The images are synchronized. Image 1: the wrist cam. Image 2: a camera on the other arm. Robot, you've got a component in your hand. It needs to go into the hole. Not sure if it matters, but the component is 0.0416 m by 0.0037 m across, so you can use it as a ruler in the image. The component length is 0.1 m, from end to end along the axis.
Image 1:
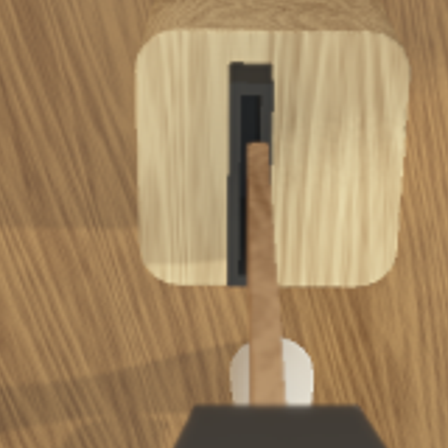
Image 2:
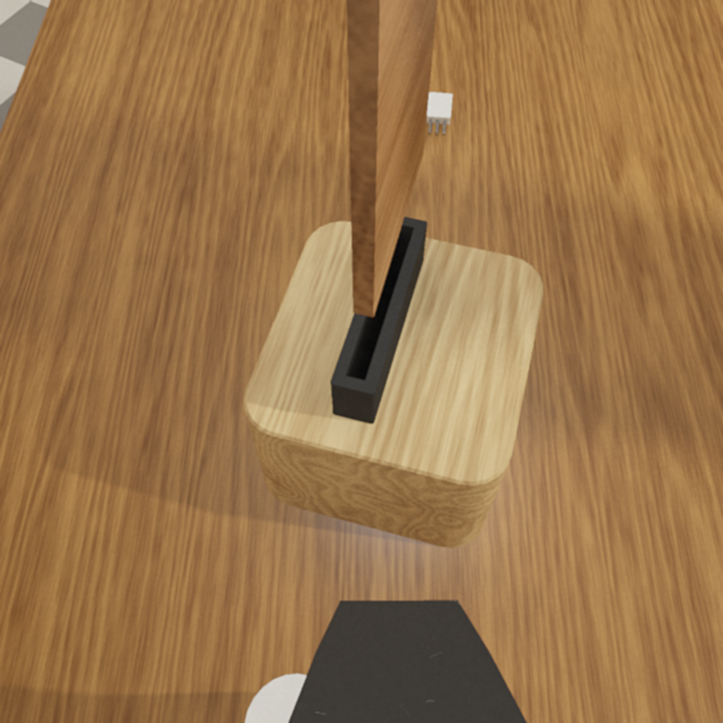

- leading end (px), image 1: (257, 243)
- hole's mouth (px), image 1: (249, 188)
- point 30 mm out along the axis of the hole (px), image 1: (251, 258)
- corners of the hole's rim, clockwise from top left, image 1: (241, 95), (261, 95), (257, 276), (238, 276)
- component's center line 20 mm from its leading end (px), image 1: (259, 299)
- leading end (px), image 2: (390, 227)
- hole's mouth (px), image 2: (382, 297)
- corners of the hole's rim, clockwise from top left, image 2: (396, 223), (414, 227), (365, 380), (345, 375)
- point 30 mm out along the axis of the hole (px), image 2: (385, 200)
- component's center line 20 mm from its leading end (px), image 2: (394, 147)
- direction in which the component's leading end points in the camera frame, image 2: [0.00, 0.52, 0.86]
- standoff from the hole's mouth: 23.4 mm
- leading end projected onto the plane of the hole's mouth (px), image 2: (387, 300)
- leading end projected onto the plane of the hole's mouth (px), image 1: (255, 191)
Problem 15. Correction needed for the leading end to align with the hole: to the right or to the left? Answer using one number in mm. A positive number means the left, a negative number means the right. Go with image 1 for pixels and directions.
1.3
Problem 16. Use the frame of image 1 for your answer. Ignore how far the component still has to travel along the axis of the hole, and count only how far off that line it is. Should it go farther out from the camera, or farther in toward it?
Farther in toward the camera, 0.6 mm.
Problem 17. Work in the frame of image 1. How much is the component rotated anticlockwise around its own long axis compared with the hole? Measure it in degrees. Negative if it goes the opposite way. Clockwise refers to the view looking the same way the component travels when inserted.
1
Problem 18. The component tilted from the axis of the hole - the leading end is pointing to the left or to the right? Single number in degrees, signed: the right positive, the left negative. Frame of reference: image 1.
0
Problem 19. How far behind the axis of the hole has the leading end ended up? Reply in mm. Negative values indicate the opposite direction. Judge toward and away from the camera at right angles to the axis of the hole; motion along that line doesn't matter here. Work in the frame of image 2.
-0.8
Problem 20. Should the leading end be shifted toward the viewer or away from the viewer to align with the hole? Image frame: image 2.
away
